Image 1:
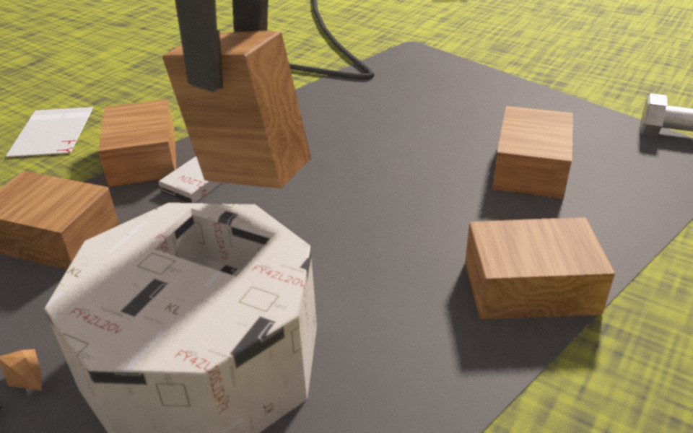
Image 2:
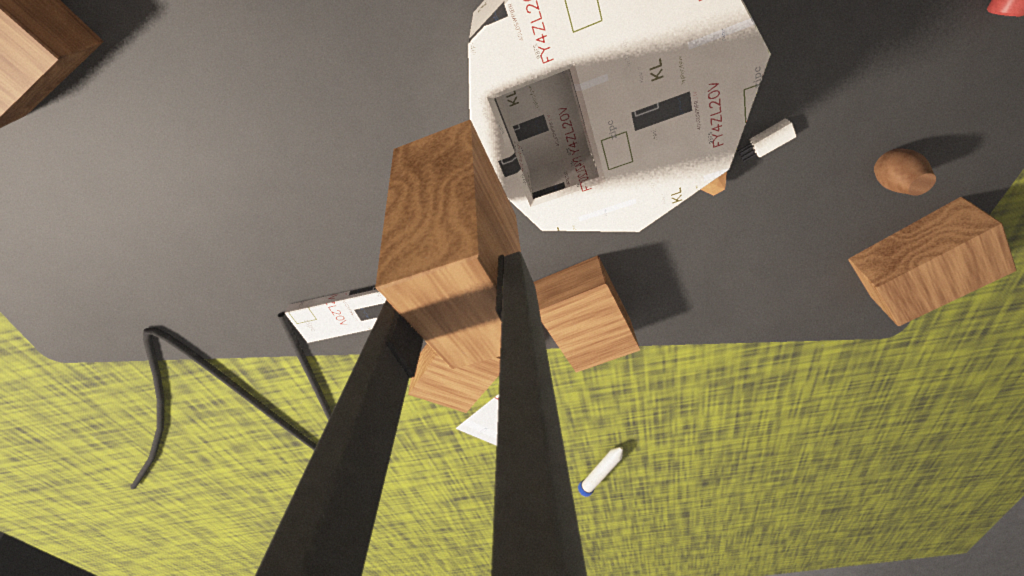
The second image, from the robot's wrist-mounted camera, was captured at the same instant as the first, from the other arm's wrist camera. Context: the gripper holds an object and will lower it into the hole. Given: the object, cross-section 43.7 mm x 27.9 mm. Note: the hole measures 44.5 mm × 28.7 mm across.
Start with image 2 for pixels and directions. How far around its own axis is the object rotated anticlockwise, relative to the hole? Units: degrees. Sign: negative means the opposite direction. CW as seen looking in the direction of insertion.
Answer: 0
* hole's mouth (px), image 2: (550, 142)
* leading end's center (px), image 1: (258, 170)
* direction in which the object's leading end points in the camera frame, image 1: [0.18, 0.83, 0.53]
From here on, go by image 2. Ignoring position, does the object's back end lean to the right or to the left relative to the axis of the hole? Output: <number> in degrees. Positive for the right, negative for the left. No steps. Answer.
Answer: +3
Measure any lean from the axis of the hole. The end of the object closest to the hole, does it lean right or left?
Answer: It leans left.
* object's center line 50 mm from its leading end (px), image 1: (229, 70)
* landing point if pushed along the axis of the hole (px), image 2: (461, 160)
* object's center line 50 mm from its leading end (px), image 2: (462, 288)
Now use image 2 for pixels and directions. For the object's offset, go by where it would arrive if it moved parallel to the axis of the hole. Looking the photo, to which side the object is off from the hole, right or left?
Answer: Left
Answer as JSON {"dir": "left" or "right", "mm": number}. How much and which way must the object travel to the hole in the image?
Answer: {"dir": "right", "mm": 34}
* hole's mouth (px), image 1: (212, 240)
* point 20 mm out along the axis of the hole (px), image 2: (555, 165)
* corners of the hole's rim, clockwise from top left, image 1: (153, 245), (191, 211), (270, 234), (235, 273)
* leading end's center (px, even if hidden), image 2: (459, 183)
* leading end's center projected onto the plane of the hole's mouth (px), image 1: (262, 202)
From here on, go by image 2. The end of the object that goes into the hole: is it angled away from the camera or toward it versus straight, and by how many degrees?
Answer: Toward the camera, 9°
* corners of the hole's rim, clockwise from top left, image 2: (493, 100), (570, 70), (600, 179), (533, 201)
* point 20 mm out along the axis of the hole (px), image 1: (205, 204)
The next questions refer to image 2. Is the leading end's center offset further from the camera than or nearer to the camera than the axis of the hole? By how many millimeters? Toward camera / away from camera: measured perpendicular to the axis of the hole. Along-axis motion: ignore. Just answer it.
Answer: further, 6 mm
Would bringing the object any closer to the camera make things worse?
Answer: No
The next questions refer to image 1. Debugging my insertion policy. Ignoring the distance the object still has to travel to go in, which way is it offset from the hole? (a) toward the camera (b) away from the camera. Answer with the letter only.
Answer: b
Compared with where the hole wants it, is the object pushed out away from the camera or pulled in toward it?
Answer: Pushed out
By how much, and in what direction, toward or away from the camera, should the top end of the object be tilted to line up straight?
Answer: 6° toward the camera
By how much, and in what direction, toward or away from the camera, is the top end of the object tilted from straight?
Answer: 6° away from the camera
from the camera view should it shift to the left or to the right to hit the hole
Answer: to the left
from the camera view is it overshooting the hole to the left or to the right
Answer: to the right
